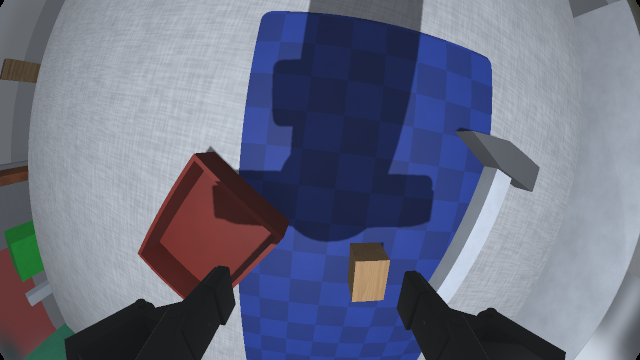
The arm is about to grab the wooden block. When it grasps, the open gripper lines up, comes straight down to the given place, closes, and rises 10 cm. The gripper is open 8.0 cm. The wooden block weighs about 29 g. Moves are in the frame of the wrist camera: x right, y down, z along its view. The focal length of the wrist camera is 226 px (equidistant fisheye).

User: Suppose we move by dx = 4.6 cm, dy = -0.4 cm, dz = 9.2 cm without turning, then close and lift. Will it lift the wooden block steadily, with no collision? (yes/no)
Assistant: no
